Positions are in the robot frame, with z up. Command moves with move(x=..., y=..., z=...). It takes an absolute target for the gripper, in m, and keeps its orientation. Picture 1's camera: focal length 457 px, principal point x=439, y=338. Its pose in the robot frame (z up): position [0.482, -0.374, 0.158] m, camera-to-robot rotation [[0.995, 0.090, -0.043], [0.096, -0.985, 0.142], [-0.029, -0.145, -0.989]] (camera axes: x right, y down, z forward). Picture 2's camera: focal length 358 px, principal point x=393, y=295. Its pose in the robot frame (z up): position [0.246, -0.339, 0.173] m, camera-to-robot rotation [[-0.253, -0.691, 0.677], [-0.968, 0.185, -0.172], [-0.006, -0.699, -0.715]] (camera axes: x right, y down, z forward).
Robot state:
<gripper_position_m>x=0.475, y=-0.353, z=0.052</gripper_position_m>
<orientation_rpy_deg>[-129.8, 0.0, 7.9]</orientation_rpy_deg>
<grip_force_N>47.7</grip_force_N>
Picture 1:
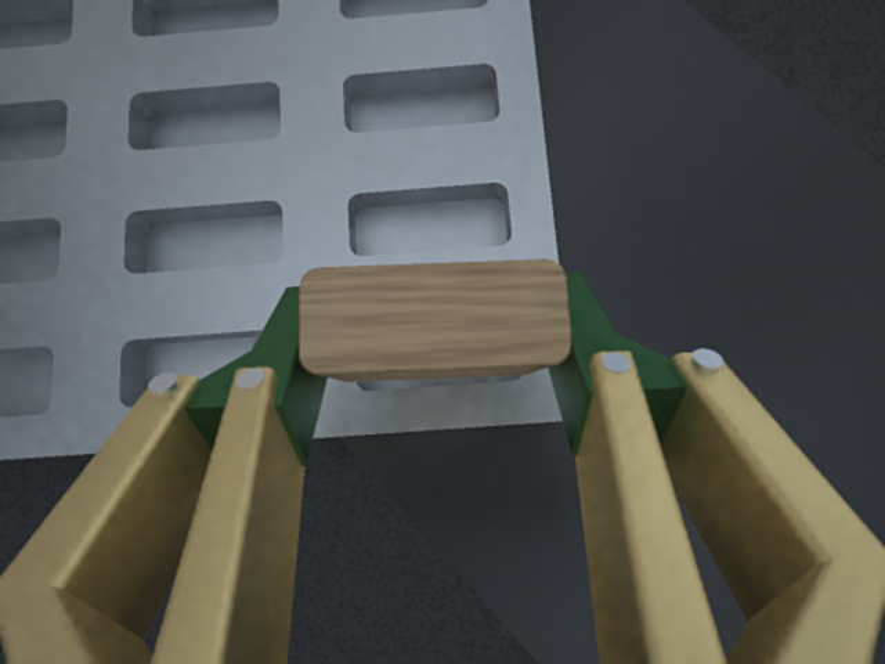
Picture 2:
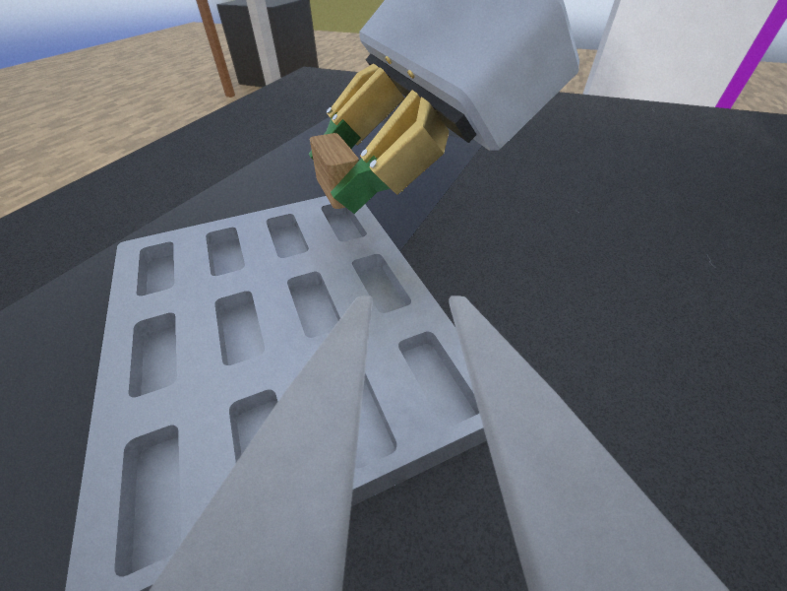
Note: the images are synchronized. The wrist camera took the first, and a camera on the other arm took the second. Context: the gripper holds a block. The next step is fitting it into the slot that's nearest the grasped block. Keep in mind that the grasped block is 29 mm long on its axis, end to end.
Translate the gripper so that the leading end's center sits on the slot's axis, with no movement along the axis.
move(x=0.475, y=-0.353, z=0.052)
